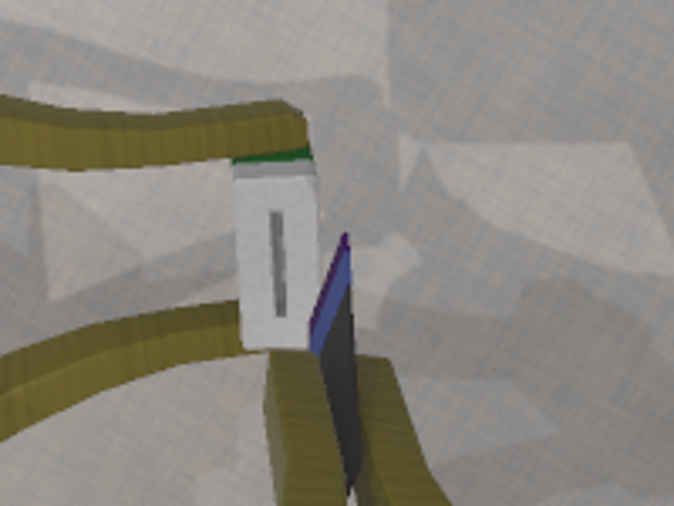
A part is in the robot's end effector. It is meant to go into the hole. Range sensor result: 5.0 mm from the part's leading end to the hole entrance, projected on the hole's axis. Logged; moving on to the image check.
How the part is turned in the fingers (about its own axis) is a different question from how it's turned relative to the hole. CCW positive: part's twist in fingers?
-10°
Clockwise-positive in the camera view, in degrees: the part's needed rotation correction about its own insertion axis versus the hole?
-19°
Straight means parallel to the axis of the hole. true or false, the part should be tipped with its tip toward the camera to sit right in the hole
false
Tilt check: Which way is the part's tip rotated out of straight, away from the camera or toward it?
The tip is rotated 5° toward the camera.
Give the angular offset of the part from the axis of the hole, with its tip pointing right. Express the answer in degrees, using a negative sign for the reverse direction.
5
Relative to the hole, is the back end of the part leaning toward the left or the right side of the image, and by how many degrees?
Toward the left side, 5 degrees
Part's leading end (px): (327,279)
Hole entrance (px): (279,266)
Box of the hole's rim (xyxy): [271, 213, 287, 318]
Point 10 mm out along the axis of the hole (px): (284,309)
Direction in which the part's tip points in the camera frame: [0.12, -0.37, 0.92]
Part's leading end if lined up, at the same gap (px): (281,287)
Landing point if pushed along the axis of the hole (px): (323,258)
